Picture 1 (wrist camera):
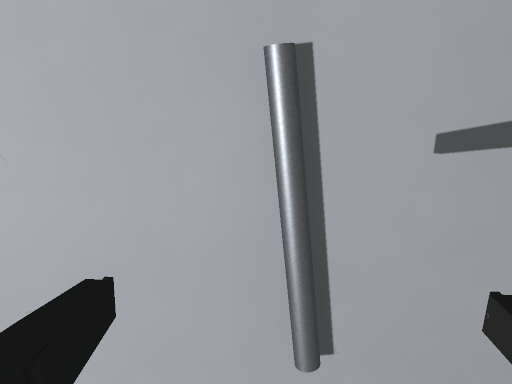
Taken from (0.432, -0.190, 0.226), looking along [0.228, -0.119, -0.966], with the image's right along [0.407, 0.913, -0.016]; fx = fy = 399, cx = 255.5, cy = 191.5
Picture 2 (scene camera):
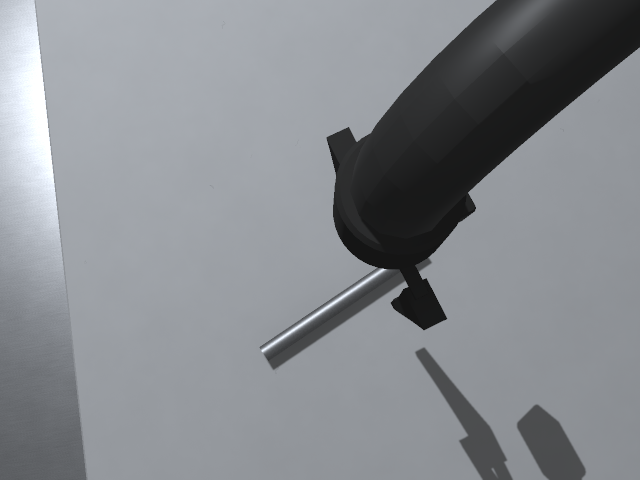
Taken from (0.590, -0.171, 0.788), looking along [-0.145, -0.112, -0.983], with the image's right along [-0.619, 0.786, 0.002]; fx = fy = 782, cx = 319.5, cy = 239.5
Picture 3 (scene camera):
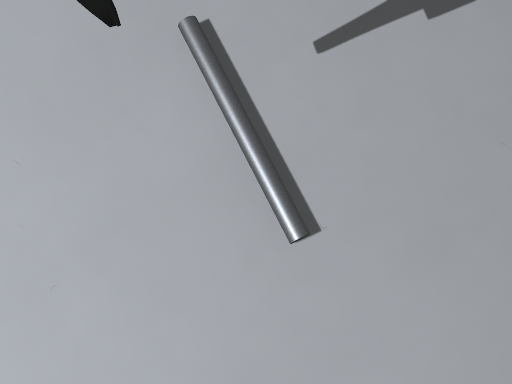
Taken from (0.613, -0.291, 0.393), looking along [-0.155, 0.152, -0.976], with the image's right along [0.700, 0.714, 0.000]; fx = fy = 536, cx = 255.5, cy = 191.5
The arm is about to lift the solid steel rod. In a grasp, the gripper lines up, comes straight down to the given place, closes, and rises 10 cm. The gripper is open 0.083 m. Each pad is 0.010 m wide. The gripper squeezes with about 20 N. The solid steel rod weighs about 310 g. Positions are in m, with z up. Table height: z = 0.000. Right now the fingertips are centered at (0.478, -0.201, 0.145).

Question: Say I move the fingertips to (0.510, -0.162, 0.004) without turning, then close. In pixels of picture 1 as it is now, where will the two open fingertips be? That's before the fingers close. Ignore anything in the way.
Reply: (289, 192) and (434, 197)

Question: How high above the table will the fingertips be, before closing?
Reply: 0.004 m

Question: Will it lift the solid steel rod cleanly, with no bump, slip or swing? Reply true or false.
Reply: false
